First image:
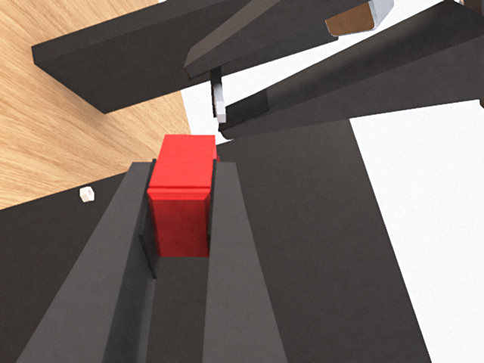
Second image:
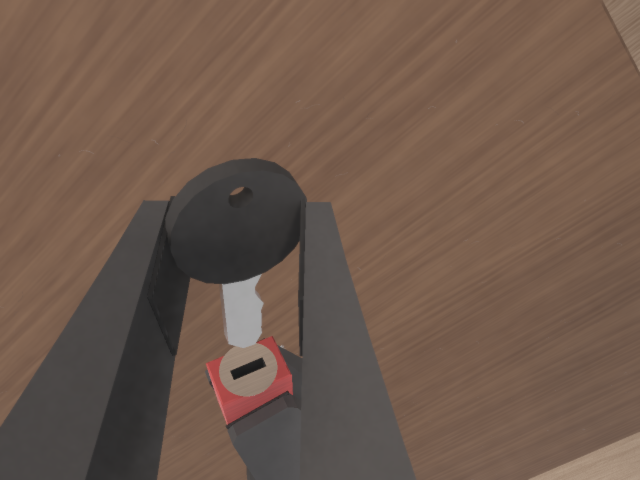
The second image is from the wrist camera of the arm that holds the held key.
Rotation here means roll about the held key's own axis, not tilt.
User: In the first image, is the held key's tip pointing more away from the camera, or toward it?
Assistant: Toward
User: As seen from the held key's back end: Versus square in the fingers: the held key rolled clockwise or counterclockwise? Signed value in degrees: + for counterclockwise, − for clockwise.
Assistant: 25
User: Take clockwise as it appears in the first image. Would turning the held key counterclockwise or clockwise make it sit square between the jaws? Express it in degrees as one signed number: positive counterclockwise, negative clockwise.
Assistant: 25
